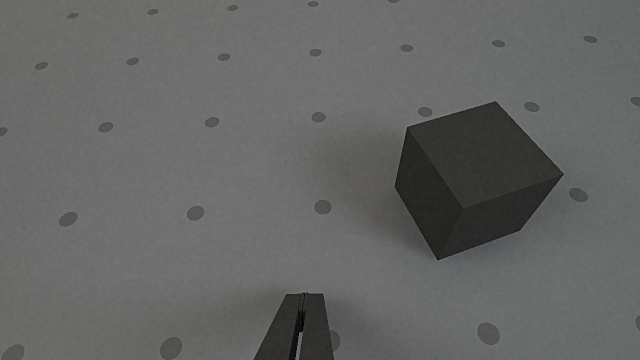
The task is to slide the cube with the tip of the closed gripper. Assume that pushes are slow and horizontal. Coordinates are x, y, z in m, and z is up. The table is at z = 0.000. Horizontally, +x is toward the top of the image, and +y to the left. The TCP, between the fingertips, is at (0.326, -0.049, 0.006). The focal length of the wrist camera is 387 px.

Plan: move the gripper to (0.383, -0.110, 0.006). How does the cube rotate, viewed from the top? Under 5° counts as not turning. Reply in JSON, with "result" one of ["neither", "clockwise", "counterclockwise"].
{"result": "clockwise"}
